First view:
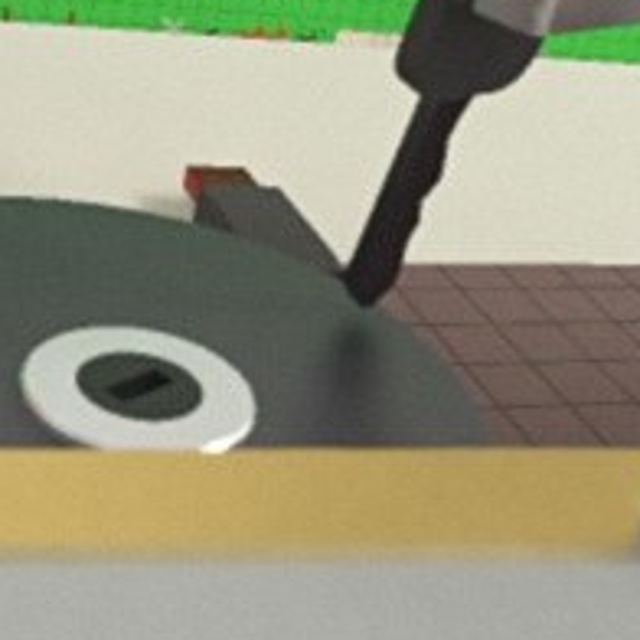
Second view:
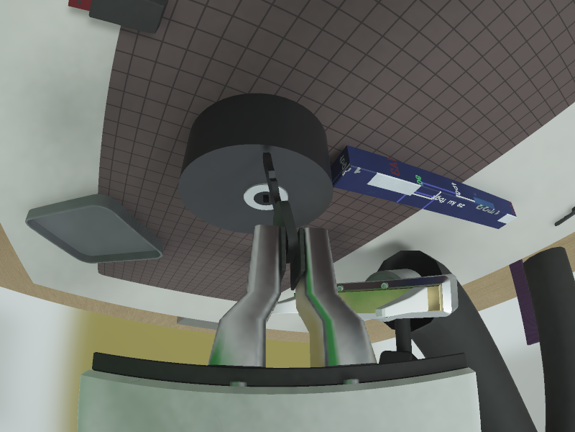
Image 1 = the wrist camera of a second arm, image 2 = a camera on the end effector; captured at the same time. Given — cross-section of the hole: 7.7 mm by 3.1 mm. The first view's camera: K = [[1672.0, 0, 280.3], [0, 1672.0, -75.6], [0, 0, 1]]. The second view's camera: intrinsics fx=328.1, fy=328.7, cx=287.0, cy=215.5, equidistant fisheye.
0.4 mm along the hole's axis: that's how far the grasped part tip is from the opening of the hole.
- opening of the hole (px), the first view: (139, 385)
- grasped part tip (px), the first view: (361, 300)
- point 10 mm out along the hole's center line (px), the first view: (156, 297)
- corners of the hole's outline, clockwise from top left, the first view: (102, 389), (155, 368), (176, 382), (123, 403)
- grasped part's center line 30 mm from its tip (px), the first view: (454, 87)
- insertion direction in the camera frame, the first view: [-0.19, 0.95, 0.24]
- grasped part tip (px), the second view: (265, 154)
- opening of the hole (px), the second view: (265, 198)
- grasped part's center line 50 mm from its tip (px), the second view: (290, 256)
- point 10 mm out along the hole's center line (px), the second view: (265, 214)
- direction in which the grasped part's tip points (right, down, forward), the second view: [-0.21, -0.85, 0.48]
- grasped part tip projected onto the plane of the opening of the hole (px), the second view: (265, 153)
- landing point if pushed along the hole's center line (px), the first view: (360, 303)

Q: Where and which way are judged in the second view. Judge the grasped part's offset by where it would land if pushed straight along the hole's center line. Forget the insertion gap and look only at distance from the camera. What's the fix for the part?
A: Move it away from the camera.

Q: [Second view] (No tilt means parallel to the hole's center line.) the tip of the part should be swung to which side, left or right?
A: right

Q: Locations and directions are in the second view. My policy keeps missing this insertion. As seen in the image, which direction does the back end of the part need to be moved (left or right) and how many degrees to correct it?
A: Left, 11 degrees

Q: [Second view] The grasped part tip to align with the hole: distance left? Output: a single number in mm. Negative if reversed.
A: -0.6

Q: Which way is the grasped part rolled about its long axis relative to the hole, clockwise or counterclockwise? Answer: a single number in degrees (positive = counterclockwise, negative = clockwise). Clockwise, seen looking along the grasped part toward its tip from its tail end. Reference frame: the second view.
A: -7

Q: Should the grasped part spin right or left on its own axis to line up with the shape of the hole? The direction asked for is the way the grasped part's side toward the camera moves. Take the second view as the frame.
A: left

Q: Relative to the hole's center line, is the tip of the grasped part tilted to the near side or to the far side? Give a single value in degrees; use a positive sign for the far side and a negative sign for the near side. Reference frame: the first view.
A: 7
